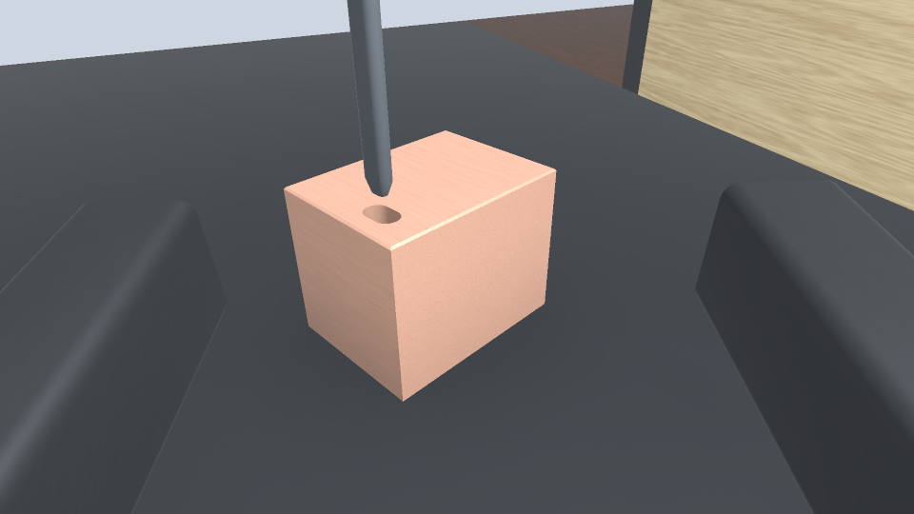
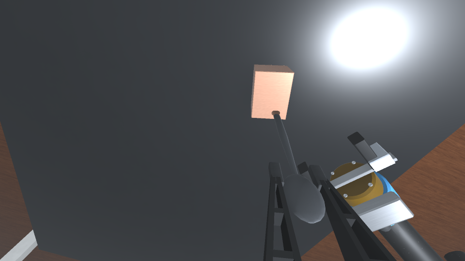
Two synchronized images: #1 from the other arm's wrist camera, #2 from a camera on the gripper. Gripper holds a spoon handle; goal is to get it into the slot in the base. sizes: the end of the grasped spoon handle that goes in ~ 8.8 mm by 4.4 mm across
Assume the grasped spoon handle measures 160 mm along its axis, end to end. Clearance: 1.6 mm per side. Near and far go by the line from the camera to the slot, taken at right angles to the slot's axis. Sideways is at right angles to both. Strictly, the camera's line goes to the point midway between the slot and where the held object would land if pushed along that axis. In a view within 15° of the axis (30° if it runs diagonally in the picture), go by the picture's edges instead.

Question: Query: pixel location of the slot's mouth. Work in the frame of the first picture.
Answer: x=381, y=214
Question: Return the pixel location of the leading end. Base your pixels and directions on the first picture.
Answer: x=379, y=193
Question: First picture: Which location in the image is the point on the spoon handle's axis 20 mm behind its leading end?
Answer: x=373, y=118
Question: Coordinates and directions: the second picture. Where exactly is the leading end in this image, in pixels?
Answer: x=276, y=114
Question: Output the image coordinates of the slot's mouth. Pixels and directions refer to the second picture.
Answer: x=275, y=113
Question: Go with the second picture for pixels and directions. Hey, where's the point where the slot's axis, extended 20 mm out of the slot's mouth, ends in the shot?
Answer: x=277, y=119
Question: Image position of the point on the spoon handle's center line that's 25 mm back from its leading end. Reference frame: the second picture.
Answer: x=278, y=123
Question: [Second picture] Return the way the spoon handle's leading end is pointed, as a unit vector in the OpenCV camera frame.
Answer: [0.08, -0.49, 0.87]
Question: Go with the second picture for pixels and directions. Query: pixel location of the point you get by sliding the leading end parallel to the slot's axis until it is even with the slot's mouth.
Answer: x=275, y=113
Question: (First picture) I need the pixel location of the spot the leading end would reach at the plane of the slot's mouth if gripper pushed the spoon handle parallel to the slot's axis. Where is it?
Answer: x=381, y=214
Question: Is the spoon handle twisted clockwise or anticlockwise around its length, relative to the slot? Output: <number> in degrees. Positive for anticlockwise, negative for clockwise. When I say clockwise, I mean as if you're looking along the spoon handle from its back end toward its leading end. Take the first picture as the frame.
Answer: 0
